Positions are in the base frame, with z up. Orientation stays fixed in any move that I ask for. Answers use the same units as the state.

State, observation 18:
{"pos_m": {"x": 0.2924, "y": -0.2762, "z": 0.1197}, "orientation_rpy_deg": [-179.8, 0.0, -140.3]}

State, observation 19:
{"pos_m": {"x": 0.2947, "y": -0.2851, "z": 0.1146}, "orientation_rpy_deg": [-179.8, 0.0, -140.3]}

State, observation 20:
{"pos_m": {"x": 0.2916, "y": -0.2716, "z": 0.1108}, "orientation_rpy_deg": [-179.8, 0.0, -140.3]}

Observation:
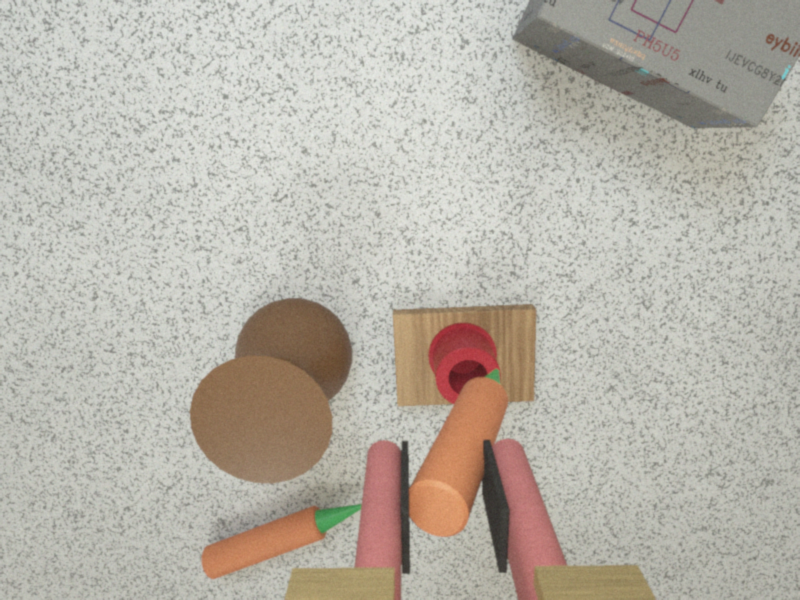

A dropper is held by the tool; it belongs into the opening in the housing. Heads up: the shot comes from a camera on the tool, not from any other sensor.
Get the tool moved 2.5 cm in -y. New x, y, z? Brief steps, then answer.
Now at {"x": 0.2916, "y": -0.2716, "z": 0.1108}
Move by {"x": 0.0000, "y": -0.0250, "z": 0.0000}
x: 0.2916 + 0.0000 = 0.2916
y: -0.2716 - 0.0250 = -0.2966
z: 0.1108 + 0.0000 = 0.1108
Answer: {"x": 0.2916, "y": -0.2966, "z": 0.1108}
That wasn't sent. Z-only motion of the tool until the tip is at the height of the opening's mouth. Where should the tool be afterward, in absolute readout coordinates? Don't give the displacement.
{"x": 0.2916, "y": -0.2716, "z": 0.1013}
